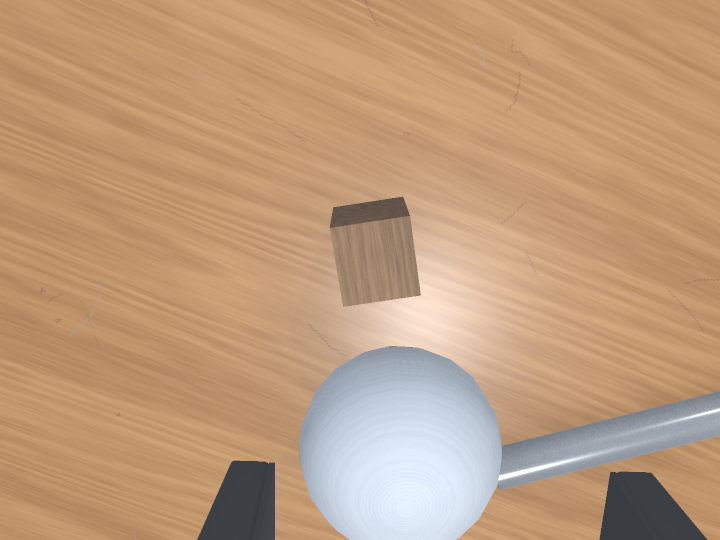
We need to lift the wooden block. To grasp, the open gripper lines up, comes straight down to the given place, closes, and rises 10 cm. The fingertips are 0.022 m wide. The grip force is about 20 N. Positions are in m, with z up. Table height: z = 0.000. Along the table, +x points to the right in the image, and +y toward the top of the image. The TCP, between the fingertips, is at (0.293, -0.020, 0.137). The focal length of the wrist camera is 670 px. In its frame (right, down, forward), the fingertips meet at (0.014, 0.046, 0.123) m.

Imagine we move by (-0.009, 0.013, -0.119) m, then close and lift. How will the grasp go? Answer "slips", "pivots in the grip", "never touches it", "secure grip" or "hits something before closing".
secure grip
